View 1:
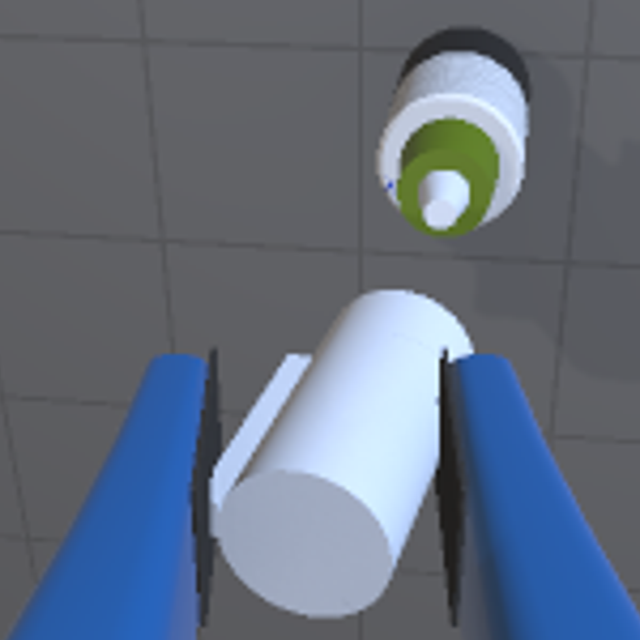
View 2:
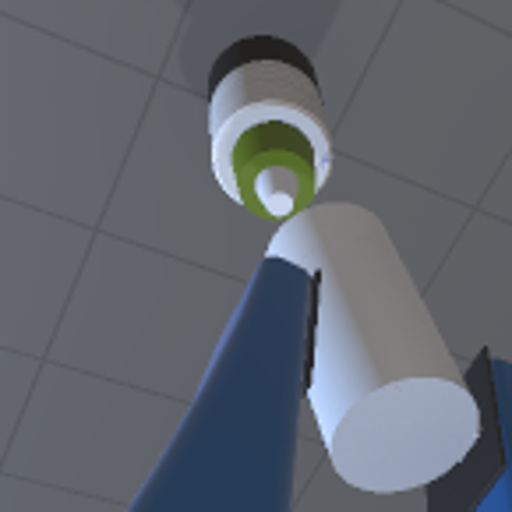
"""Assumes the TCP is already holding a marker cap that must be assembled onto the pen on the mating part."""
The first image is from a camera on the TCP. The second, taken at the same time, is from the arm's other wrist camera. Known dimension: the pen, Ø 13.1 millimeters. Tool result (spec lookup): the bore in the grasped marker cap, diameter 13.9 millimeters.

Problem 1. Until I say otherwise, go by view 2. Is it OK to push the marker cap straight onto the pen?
Not yet. Tilt the marker cap's tail end 7° to the left and 5° nearer to the camera, pivoting on its leading end. Move the marker cap 0.53 cm to the left and 0.41 cm further from the camera. Then slide it straight on.
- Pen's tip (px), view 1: (440, 214)
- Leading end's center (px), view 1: (401, 356)
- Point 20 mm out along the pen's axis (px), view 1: (424, 291)
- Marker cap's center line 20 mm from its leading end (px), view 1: (349, 457)
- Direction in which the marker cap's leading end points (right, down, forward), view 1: [0.30, -0.55, 0.78]
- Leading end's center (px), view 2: (327, 256)
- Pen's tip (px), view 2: (279, 204)
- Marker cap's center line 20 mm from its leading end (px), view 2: (369, 353)
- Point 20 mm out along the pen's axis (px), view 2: (290, 276)
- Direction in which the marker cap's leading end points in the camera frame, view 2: [-0.27, -0.64, 0.72]
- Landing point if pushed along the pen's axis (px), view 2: (311, 173)
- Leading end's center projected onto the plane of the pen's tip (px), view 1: (421, 260)
